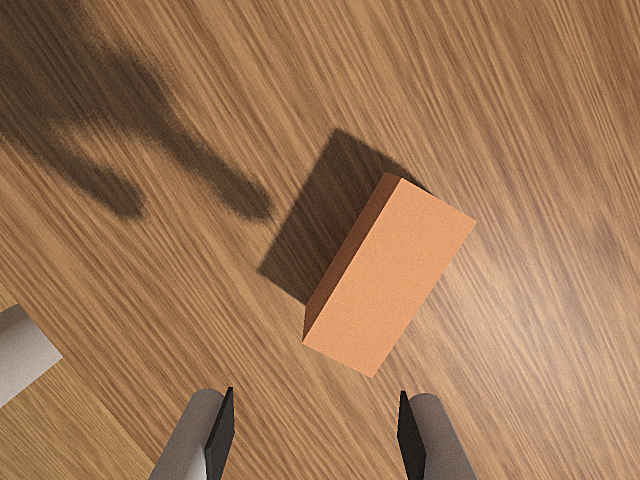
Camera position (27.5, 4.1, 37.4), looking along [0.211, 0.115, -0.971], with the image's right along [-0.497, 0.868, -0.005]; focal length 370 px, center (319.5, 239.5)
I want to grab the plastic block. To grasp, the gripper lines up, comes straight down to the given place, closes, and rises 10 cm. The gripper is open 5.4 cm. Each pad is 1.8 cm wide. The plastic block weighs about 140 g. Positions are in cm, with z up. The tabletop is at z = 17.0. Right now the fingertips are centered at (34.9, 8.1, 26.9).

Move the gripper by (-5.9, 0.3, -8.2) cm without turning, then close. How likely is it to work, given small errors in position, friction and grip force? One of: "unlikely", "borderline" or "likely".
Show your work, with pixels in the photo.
Open fingertips: (328, 217) and (434, 219)
Their height above the table: 1.7 cm
Way in: a finger hits the plastic block at (455, 210).
Answer: unlikely
